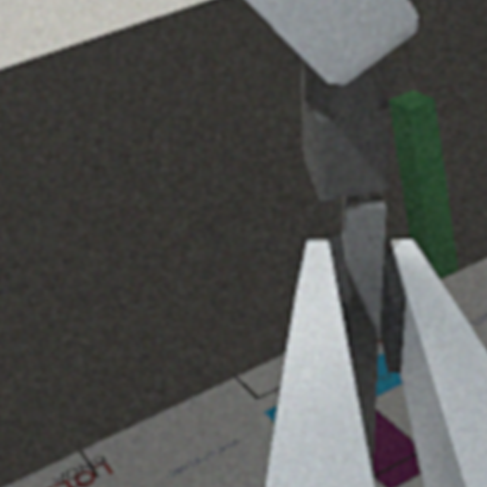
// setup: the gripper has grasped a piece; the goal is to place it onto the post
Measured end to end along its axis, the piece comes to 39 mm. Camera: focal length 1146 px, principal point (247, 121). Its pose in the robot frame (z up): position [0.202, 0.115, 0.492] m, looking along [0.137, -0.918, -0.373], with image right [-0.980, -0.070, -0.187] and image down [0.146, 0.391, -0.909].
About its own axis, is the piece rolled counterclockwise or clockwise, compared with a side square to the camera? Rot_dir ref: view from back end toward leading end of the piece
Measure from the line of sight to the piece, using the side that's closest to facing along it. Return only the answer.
Counterclockwise
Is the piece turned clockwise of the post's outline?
No.
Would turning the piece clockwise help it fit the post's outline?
Yes.
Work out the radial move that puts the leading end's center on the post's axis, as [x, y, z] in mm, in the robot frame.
[-2.8, -0.4, -0.5]
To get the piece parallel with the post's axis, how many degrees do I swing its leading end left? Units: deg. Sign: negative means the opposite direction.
2
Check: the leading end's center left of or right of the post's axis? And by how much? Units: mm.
Left, 2.8 mm
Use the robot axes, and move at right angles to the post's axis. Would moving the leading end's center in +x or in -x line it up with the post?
-x
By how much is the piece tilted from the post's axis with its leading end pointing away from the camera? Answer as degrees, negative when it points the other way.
19
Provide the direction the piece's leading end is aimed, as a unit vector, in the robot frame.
[0.14, -0.32, -0.94]
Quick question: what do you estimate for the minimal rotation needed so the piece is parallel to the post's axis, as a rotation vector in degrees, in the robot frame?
[18, -2, 3]
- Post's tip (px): (364, 195)
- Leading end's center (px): (345, 172)
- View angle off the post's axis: 63°
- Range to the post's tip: 16.2 cm
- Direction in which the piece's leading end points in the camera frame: [0.06, 0.75, 0.66]
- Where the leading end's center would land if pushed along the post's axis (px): (344, 196)
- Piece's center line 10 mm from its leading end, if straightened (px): (347, 105)
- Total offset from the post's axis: 2.9 mm
